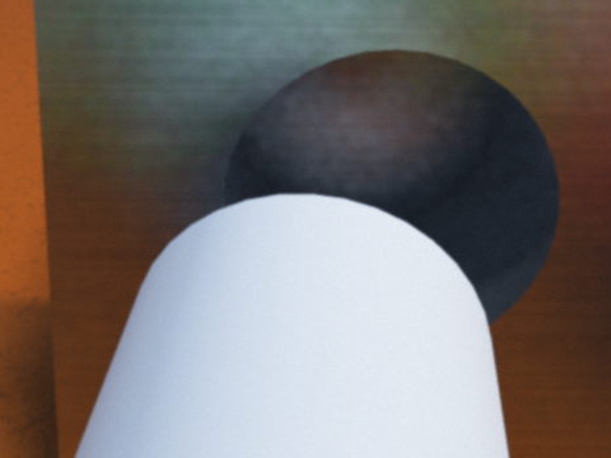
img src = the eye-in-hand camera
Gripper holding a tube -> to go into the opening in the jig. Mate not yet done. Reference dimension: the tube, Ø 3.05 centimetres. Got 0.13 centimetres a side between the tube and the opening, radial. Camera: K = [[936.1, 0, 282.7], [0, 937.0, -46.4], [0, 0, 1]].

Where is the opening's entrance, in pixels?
(390, 209)
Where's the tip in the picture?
(308, 351)
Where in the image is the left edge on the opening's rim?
(223, 227)
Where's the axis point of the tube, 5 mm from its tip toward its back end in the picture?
(303, 395)
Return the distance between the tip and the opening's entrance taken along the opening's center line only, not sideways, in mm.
13.9 mm
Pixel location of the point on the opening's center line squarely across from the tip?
(408, 293)
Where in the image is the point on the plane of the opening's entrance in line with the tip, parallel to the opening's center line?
(305, 260)
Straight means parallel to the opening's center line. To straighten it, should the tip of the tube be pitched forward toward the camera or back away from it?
The tip should be pitched back away from the camera.
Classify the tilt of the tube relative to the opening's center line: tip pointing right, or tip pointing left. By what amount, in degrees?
right, 6.2 degrees
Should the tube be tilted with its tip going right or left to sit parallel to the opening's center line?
left
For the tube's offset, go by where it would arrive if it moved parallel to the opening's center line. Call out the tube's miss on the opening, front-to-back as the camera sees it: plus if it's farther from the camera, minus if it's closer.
+4.6 mm
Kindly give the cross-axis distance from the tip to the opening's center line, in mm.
10.0 mm
